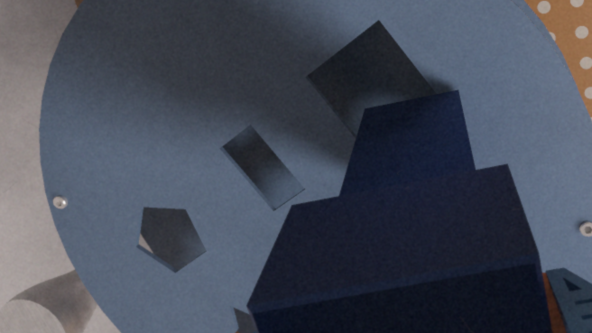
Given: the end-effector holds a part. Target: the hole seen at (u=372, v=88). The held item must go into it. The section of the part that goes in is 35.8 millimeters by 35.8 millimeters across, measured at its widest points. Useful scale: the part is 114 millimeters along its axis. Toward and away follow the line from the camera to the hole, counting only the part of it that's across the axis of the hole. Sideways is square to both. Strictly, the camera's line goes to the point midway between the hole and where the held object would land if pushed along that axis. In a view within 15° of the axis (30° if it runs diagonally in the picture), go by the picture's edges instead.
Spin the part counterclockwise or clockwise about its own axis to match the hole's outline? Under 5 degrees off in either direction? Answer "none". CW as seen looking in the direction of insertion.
Counterclockwise
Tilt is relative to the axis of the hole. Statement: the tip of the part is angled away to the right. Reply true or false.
false
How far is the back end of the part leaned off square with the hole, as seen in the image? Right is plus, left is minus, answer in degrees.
8°
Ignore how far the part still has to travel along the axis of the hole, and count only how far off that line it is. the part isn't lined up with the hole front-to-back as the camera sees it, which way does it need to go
forward, toward the camera
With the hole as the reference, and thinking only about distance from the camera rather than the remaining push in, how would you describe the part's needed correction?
Closer to the camera
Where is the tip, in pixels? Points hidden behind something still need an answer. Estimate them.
[421, 141]
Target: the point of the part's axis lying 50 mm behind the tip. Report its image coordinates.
[421, 210]
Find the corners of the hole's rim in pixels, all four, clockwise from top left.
[305, 77], [378, 19], [441, 99], [366, 151]
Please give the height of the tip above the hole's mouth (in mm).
3.3 mm
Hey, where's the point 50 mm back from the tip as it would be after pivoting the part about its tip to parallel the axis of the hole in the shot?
[395, 207]
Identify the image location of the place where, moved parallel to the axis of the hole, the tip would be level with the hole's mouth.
[422, 137]
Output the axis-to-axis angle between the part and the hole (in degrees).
9 degrees
